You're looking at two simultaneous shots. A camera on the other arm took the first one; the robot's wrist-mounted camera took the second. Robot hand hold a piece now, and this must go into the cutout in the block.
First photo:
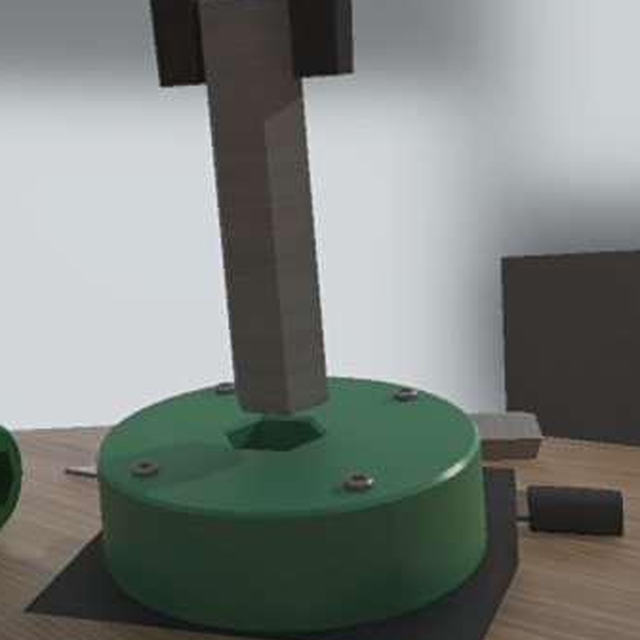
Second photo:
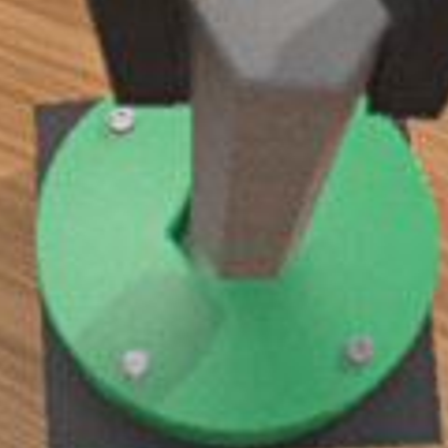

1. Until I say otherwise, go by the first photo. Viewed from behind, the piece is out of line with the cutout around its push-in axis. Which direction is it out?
Clockwise
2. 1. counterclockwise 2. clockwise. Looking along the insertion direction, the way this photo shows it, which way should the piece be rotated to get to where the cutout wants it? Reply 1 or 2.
1
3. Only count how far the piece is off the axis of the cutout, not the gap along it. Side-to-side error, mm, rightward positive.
2.6 mm
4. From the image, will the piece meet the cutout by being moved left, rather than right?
Yes
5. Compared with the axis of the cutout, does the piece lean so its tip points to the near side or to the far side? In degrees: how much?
Far side, 2 deg
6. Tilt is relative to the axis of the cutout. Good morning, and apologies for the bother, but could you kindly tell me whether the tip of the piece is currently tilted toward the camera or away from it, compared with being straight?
Away
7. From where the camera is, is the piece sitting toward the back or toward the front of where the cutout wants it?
front
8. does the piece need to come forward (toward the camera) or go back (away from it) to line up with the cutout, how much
back, 5.4 mm
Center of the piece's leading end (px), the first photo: (281, 399)
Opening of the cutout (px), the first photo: (272, 432)
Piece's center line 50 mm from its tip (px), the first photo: (262, 184)
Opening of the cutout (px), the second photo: (225, 229)
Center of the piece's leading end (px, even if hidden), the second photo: (248, 234)
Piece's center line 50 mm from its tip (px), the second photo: (265, 143)
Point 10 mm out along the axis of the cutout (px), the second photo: (226, 214)
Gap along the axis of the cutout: 9.5 mm
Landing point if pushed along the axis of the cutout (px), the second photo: (245, 247)
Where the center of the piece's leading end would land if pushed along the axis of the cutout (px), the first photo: (284, 439)
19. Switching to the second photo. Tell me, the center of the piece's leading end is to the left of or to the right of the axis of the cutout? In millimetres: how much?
Right, 4.8 mm
